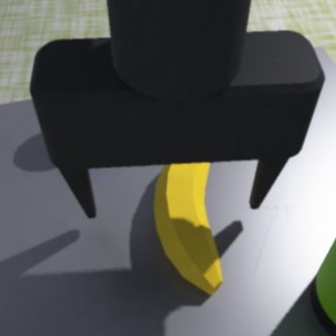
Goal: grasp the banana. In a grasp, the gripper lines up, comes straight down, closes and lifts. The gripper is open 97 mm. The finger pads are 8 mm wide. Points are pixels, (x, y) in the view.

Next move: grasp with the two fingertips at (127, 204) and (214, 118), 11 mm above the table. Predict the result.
A finger catches its edge, and pushes it aside.
